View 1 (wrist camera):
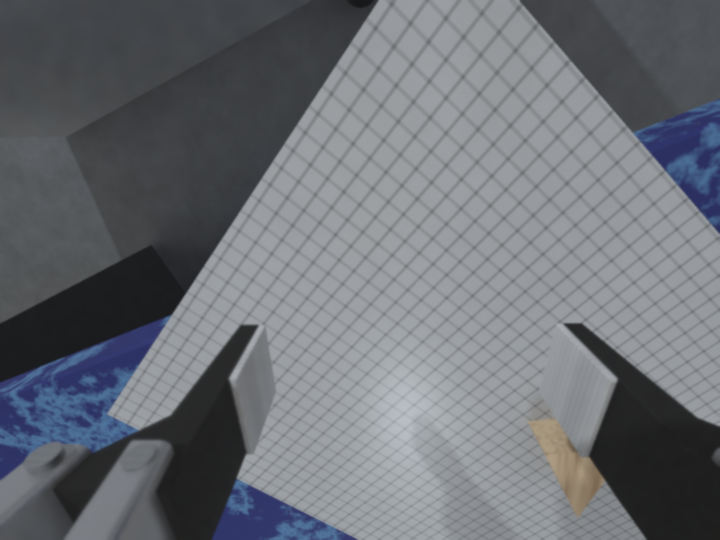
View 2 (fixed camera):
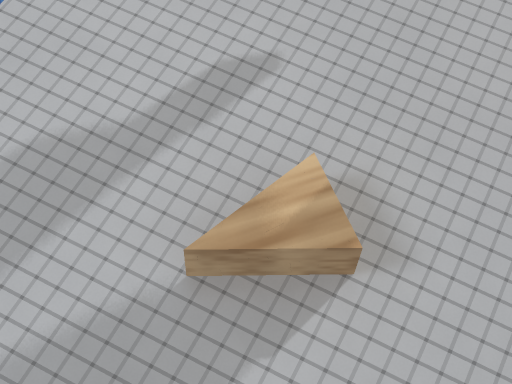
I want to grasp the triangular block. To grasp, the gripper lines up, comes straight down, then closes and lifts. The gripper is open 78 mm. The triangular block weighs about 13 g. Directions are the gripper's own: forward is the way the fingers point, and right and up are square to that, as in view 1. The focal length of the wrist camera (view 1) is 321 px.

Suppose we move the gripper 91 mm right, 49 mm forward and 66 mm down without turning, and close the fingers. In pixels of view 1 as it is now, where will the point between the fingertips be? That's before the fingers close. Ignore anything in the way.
(575, 400)

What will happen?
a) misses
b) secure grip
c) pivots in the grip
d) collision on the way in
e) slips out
a
